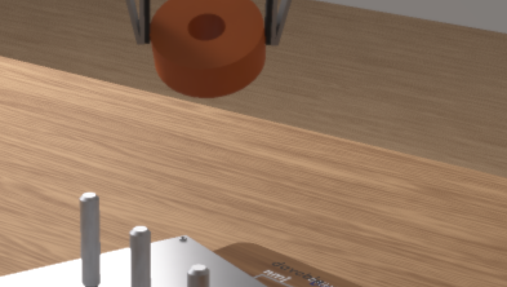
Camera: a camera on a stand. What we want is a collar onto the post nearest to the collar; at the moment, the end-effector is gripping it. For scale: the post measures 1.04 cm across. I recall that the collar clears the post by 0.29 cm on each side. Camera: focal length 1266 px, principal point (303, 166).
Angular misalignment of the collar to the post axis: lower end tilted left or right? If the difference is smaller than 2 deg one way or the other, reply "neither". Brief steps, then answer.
Lower end at (210, 57)
10 mm back along its center line: (208, 41)
If it were straight, that would be at (210, 34)
The difference has a component of 2.2 px left
At about 2.32 px/mm, that's 2.2 / 2.32 = 0.9 mm
Its back end leans asin(0.9 / 10) = 5° that way, so its lower end points right
Answer: right

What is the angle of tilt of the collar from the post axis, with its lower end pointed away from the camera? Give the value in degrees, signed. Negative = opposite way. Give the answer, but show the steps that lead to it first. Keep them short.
If it were straight, the collar would be seen about 76° from end-on
It's seen about 44° from end-on
Its back end leans 76 - 44 = 32° towards the camera, so its lower end points away from the camera
Answer: 32

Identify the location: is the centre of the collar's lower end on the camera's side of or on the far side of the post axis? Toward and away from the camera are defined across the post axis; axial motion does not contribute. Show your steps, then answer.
Lower end at (210, 57), post at (198, 267)
Gap along the axis ≈ 98.3 mm
Pushed straight on, it lands at (208, 264)
Its miss has a component of 2.6 px away from the camera
Scale that way ≈ 0.88 px/mm
Offset = 2.6 / 0.88 = 3.0 mm
Answer: far side
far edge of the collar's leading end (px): (207, 18)
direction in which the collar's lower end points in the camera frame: [0.03, 0.63, 0.78]
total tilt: 32 deg
